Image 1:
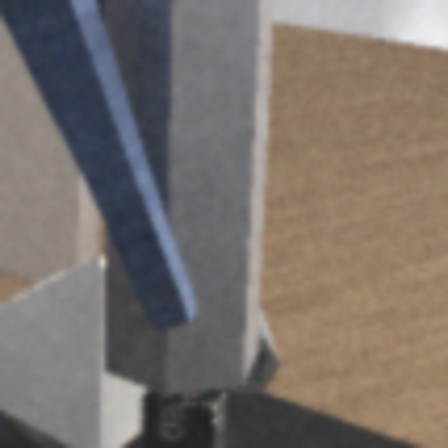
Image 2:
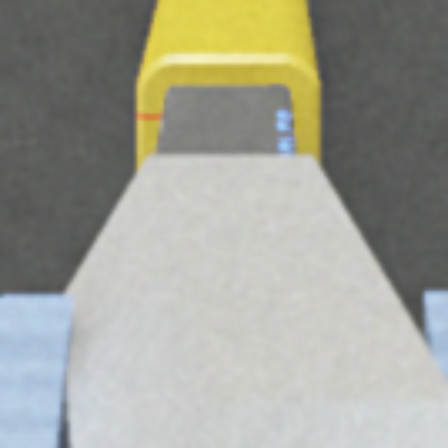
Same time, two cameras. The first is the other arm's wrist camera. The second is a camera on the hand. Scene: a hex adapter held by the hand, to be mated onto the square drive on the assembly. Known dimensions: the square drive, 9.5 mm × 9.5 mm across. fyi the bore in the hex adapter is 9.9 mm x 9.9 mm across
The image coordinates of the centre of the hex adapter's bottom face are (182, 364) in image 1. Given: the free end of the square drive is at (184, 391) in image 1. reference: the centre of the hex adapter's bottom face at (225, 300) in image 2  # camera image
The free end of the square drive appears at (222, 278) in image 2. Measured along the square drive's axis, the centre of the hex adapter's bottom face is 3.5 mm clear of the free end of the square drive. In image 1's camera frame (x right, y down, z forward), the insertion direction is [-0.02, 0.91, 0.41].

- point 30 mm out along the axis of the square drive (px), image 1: (194, 147)
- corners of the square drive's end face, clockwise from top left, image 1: (153, 375), (227, 382), (216, 407), (139, 400)
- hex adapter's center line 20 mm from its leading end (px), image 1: (185, 207)
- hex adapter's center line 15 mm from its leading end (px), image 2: (251, 375)
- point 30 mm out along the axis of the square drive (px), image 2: (216, 440)
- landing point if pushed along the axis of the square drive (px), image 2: (226, 284)
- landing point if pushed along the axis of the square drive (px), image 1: (180, 391)

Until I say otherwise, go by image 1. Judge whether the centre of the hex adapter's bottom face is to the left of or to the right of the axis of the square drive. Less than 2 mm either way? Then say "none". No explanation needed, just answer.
none

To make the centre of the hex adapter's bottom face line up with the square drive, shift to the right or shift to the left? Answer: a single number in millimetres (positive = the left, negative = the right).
-0.4

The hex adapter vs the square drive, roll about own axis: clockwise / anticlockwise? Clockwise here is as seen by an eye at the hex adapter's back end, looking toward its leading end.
clockwise

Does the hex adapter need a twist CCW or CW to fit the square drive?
It needs a 32° twist CCW.

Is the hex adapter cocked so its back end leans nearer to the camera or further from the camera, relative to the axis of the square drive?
nearer

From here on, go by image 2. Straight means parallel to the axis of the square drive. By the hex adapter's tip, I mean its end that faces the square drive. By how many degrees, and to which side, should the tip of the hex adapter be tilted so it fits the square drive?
6° to the right

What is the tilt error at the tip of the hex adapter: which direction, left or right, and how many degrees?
Left, 6°
